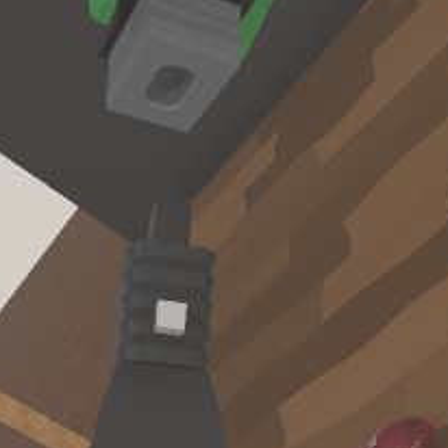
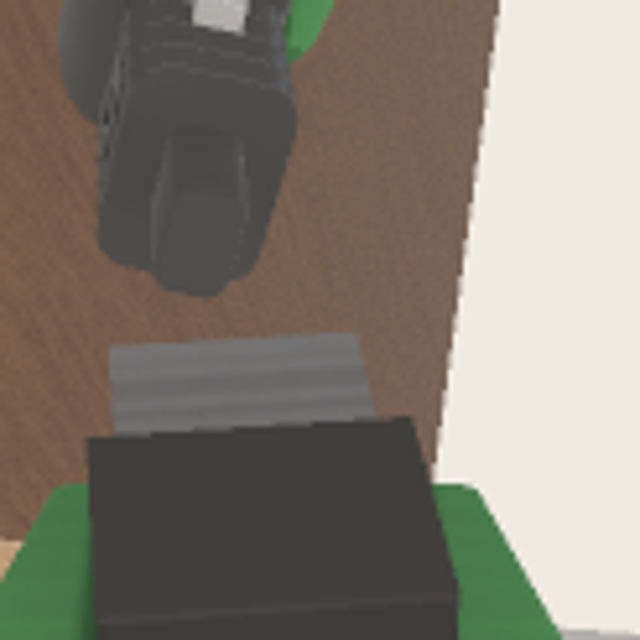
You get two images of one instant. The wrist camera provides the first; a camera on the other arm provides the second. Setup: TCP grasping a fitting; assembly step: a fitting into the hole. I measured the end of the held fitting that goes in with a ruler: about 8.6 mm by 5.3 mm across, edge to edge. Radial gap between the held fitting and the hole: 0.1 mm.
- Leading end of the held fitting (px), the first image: (170, 213)
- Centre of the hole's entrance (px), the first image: (169, 88)
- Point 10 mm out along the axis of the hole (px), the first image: (167, 149)
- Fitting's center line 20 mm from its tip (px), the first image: (159, 345)
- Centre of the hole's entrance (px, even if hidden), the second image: (234, 458)
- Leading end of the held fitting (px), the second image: (200, 246)
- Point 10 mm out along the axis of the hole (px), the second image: (219, 361)
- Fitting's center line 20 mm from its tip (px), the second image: (190, 106)
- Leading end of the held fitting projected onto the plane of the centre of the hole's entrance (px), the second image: (228, 436)
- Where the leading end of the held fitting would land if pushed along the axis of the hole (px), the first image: (176, 82)

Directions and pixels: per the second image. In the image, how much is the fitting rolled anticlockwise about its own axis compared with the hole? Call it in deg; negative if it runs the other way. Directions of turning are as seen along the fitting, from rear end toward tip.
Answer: 15

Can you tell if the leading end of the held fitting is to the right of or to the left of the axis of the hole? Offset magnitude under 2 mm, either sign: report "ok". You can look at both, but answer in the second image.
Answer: ok

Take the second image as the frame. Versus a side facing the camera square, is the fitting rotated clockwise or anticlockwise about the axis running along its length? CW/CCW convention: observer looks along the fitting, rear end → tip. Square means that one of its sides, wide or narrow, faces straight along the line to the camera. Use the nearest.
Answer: Anticlockwise

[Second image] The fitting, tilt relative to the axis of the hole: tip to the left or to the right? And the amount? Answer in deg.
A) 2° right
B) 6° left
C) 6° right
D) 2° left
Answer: D

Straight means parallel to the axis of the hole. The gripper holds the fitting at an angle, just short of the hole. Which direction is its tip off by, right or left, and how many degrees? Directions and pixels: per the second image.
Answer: Left, 2 degrees

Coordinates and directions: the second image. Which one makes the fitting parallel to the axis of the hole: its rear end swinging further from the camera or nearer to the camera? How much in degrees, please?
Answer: 0°

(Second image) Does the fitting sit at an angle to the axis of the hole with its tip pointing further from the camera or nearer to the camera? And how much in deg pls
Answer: 0°

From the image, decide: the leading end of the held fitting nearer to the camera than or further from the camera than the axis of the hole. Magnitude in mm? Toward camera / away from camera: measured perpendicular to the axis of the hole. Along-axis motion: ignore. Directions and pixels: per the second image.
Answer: 1.7 mm nearer

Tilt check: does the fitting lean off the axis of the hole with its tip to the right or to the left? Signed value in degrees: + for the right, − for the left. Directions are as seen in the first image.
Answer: 2

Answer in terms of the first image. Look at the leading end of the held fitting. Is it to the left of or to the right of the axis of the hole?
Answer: Right

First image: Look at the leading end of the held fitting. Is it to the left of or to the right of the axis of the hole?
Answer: Right
